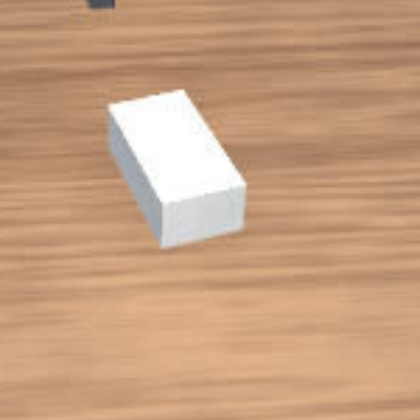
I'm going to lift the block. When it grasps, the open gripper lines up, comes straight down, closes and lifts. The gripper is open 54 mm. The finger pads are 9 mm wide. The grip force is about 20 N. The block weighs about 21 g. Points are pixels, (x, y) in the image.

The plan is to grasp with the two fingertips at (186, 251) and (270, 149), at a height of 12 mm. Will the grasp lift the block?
No
